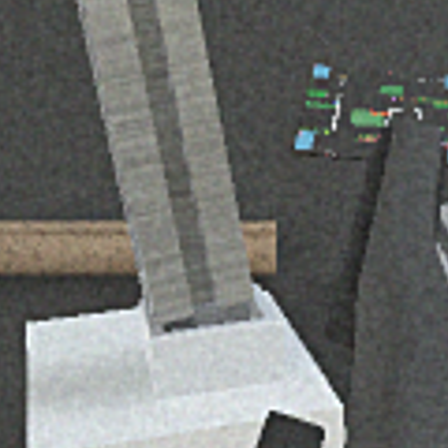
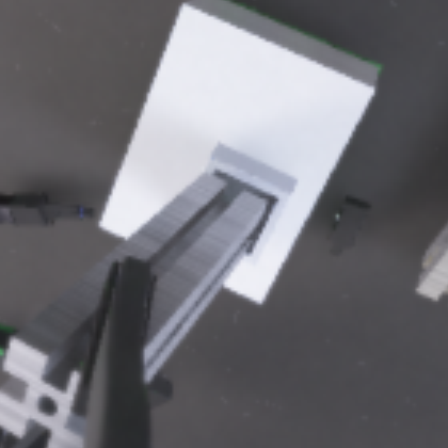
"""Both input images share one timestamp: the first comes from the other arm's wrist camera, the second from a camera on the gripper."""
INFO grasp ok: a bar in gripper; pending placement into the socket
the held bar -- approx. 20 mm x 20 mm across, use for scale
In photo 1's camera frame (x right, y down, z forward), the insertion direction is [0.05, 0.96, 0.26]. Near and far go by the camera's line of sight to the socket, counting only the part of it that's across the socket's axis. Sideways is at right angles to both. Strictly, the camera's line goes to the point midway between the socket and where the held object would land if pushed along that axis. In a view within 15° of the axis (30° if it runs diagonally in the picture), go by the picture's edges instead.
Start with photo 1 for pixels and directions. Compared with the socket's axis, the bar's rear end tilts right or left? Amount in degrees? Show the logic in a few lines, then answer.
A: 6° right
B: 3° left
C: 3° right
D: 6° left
Tip at [198, 297]
50 mm back along its center line: [147, 59]
If it were straight, that would be at [175, 55]
The difference has a component of 27.9 px left
At about 5.2 px/mm, that's 27.9 / 5.2 = 5.4 mm
Its rear end leans asin(5.4 / 50) = 6° that way, so its tip points right
=> D
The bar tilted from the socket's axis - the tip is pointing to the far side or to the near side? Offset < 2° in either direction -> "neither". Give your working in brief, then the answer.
If it were straight, the bar would be seen about 72° from end-on
It's seen about 71° from end-on
Its rear end leans 72 - 71 = 1° to the near side, so its tip points to the far side
=> neither
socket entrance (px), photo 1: [208, 309]
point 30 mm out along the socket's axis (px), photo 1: [195, 168]
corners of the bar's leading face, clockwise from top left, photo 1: [143, 296], [234, 273], [255, 299], [157, 325]
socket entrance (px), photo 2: [232, 212]
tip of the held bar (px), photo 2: [223, 216]
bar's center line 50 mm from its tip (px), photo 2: [161, 282]
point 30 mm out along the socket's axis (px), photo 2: [211, 254]
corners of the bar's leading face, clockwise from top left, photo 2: [204, 171], [267, 201], [242, 259], [182, 230]
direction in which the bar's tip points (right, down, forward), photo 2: [0.39, -0.38, 0.84]
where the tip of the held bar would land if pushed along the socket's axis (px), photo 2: [225, 212]
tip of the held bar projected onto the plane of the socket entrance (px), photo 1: [199, 312]
